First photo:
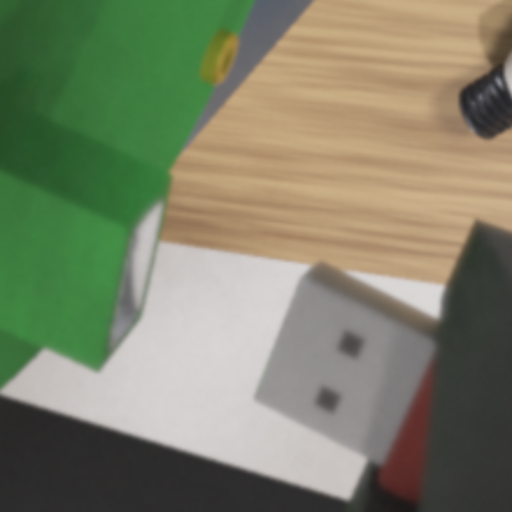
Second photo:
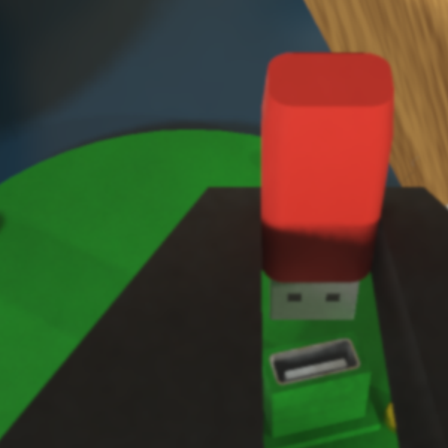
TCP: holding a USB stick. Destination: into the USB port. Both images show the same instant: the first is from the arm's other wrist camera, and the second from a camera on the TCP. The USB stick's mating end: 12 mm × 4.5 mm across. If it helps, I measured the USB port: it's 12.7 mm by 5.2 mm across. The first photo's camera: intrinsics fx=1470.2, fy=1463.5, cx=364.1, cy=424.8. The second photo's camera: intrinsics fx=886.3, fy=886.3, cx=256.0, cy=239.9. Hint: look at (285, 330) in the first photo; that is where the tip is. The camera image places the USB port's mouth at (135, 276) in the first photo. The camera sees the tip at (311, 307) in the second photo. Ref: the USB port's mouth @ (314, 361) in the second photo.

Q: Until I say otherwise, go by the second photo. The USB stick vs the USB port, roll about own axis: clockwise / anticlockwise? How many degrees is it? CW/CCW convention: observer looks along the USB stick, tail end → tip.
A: clockwise, 14°
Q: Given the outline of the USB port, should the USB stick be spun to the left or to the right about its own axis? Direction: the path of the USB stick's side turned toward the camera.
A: right
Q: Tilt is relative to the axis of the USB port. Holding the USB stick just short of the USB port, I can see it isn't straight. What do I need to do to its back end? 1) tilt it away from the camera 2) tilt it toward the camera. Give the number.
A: 1
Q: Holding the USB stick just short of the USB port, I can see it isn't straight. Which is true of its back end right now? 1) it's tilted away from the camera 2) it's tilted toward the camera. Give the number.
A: 2
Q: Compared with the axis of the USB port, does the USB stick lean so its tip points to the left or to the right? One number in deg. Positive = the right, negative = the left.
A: -1
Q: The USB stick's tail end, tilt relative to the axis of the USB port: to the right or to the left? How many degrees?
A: right, 1°
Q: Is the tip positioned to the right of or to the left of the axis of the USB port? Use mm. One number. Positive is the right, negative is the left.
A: -1
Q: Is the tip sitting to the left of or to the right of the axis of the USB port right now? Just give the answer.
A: left
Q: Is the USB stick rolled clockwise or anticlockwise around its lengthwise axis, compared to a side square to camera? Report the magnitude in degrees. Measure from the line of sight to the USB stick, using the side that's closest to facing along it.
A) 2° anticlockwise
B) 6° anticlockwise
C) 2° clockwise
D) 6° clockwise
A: B
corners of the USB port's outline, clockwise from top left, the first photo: (162, 199), (137, 315), (109, 350), (133, 233)
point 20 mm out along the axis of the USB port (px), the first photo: (361, 379)
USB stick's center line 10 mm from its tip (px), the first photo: (396, 386)
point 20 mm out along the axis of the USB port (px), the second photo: (319, 278)
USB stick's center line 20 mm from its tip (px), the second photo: (318, 217)
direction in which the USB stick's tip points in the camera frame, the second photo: [0.00, 0.63, 0.78]
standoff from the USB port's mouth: 13 mm
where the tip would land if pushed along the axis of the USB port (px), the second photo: (308, 358)
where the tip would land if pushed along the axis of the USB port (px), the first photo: (141, 264)
